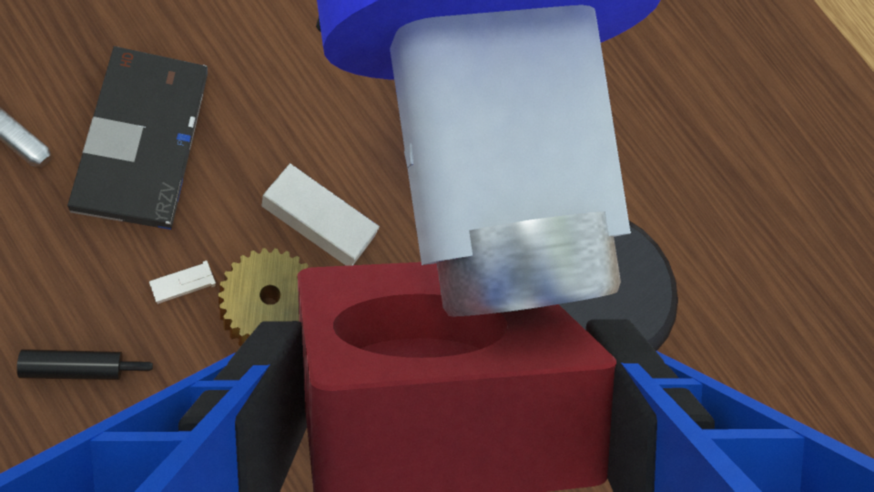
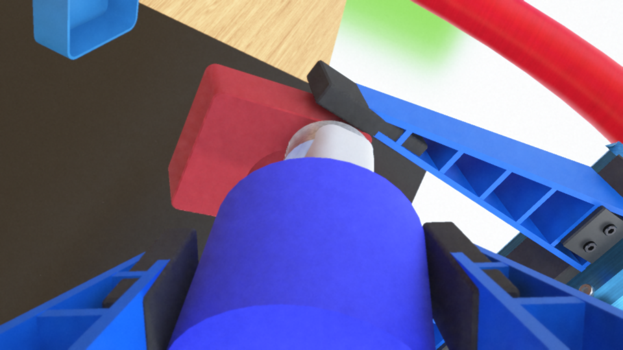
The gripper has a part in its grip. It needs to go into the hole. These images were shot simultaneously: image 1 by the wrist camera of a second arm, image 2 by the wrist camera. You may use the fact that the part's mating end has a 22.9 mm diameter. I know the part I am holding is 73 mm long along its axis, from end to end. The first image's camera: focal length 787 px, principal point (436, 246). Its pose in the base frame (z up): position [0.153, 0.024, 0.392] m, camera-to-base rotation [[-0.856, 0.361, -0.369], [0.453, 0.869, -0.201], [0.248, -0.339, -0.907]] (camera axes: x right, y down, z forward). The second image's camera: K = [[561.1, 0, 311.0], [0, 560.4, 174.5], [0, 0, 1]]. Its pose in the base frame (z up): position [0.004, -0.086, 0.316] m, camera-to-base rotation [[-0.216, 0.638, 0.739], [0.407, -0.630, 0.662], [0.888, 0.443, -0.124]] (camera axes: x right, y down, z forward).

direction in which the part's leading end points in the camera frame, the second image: [0.09, -0.55, 0.83]
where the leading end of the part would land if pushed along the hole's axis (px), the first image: (530, 331)
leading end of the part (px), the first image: (532, 303)
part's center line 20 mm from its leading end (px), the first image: (508, 150)
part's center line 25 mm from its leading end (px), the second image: (322, 215)
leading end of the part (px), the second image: (329, 157)
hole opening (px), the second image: (286, 184)
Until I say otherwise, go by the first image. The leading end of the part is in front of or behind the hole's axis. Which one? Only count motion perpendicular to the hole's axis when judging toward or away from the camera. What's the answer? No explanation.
in front
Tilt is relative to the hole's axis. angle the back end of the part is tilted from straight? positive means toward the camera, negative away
-18°
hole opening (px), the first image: (420, 322)
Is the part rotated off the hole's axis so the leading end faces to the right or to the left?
right
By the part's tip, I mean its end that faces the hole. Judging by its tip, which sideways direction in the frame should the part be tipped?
Left
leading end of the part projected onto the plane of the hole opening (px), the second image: (325, 149)
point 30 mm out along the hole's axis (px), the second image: (314, 261)
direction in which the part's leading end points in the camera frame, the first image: [0.15, 0.99, -0.04]
